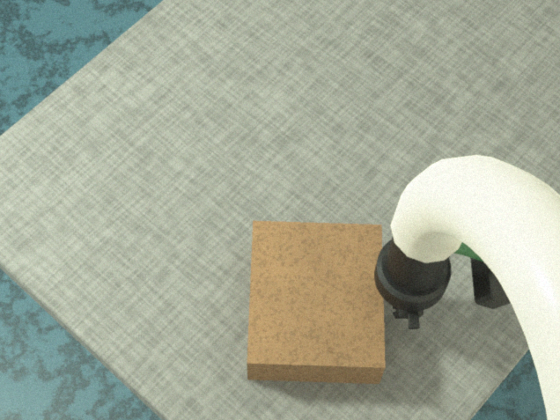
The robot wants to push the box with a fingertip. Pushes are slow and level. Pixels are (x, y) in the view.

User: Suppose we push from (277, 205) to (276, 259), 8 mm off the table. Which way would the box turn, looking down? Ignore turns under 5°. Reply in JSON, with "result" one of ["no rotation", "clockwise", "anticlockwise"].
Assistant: {"result": "anticlockwise"}
